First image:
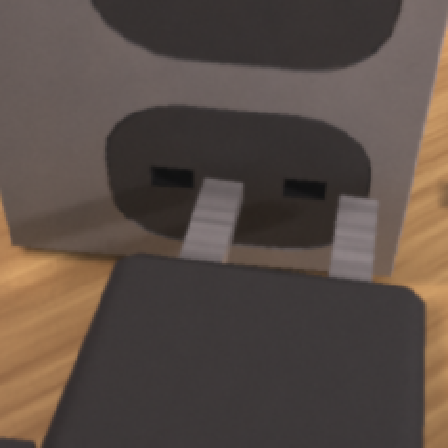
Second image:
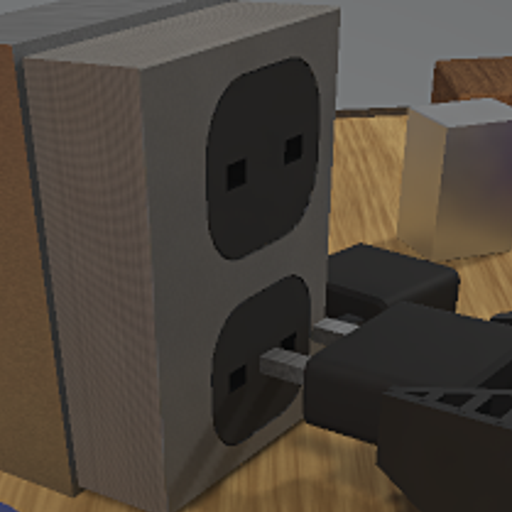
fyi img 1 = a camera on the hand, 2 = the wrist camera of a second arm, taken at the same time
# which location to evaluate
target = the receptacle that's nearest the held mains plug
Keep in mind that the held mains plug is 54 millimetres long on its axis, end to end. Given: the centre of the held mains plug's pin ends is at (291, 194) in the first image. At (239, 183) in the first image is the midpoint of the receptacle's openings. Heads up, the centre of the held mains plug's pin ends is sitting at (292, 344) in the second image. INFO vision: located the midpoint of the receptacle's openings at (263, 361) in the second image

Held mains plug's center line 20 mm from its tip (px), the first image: (267, 317)
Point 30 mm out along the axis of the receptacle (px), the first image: (196, 377)
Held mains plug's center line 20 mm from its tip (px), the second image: (361, 362)
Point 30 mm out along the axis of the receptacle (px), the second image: (372, 389)
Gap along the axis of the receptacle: 2.5 mm
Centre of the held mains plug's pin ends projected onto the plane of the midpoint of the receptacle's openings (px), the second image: (283, 341)
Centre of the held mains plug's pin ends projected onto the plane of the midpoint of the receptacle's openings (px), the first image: (293, 181)
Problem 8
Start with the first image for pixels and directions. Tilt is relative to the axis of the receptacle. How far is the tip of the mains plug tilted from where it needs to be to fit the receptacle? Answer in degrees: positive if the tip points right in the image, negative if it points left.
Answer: +3°
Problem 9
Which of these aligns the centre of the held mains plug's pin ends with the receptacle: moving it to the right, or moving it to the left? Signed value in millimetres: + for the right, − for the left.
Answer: -8.8
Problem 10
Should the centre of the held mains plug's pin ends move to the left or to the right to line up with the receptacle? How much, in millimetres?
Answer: 8.8 mm left
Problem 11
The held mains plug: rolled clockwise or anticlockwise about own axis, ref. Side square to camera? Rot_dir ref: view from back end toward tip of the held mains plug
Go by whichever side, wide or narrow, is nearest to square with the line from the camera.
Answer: Anticlockwise
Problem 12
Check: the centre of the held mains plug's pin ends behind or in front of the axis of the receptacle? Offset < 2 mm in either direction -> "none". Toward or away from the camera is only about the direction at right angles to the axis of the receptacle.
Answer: In front
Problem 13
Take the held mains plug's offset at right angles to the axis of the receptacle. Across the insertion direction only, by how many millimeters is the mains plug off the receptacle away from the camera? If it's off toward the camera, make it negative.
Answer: -2.4 mm
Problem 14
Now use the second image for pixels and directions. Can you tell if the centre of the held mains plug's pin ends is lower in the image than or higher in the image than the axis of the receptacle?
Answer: Higher
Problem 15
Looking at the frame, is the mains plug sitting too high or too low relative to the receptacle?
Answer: Too high
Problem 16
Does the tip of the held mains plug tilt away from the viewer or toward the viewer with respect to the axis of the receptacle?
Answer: Away
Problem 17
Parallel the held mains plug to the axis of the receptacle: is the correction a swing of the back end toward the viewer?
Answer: No
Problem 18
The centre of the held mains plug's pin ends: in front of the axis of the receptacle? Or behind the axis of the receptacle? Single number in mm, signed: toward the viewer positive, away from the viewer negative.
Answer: -7.3
